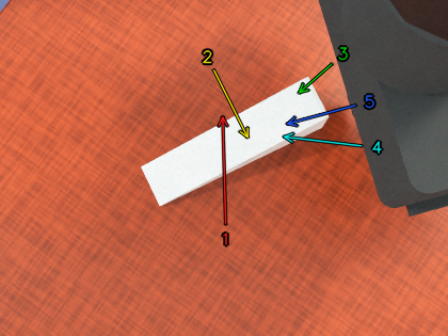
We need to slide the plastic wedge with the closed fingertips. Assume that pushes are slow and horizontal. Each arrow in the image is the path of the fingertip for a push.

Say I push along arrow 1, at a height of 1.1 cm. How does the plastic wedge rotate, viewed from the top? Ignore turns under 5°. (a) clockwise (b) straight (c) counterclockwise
a

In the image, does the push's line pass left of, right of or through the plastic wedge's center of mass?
Left of it

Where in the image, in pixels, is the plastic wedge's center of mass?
(254, 133)

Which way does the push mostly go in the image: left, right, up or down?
up

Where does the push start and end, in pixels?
From (225, 224) to (222, 117)
